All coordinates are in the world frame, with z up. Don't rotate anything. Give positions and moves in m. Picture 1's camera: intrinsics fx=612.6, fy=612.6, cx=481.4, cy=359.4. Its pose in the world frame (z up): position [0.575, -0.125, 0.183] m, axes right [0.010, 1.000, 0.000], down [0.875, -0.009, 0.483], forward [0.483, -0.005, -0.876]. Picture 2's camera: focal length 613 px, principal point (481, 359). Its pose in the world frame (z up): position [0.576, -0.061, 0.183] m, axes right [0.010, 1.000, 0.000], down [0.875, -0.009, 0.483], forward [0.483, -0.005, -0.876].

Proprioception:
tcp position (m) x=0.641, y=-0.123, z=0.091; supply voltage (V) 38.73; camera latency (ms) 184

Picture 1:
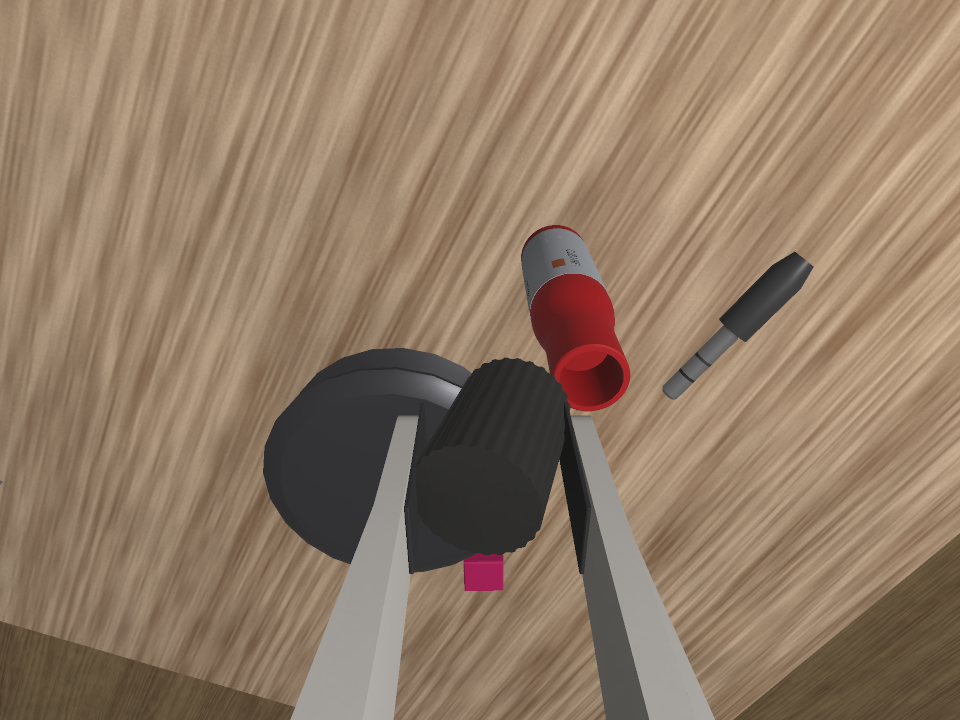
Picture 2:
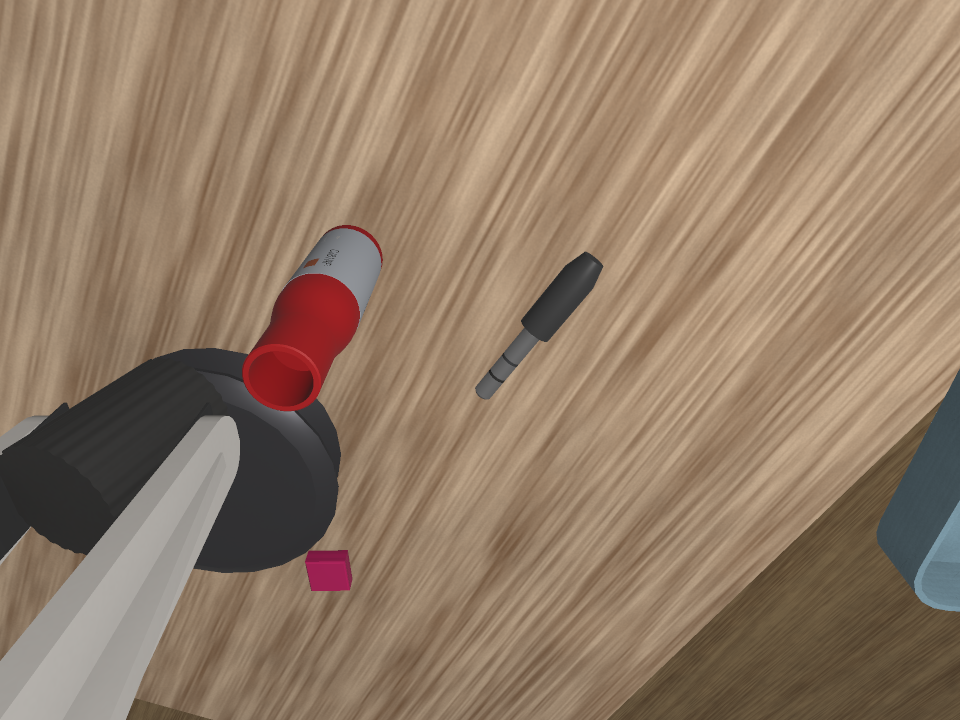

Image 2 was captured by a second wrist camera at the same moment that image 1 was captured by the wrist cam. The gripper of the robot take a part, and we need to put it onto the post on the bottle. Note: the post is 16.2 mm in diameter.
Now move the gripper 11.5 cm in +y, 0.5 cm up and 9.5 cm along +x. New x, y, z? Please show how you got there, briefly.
Now at x=0.641, y=-0.123, z=0.091
Move by x=0.095, y=0.115, z=0.005
x: 0.641 + 0.095 = 0.736
y: -0.123 + 0.115 = -0.008
z: 0.091 + 0.005 = 0.096
Final answer: x=0.736, y=-0.008, z=0.096
